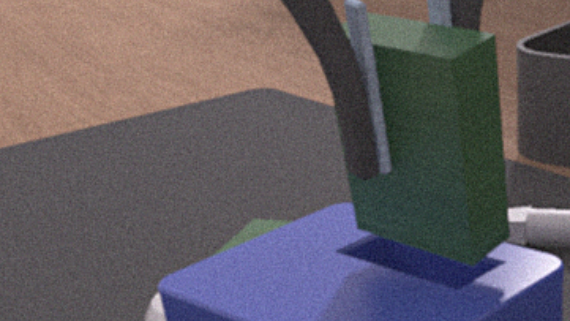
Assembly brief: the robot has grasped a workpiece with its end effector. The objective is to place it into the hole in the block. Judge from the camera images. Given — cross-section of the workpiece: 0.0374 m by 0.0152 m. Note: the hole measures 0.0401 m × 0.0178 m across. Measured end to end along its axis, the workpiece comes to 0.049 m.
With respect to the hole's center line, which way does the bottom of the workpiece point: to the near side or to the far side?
Far side
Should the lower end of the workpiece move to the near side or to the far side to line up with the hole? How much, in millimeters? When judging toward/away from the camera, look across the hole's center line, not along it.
3.3 mm to the far side
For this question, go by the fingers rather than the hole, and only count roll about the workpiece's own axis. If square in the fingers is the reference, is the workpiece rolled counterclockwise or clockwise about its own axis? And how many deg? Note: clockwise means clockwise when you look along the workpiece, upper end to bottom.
19° counterclockwise
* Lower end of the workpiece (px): (432, 233)
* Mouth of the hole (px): (418, 256)
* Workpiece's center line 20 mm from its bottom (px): (422, 158)
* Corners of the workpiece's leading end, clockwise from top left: (357, 228), (395, 203), (510, 237), (473, 266)
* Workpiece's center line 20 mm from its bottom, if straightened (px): (427, 153)
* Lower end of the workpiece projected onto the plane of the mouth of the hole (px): (433, 260)
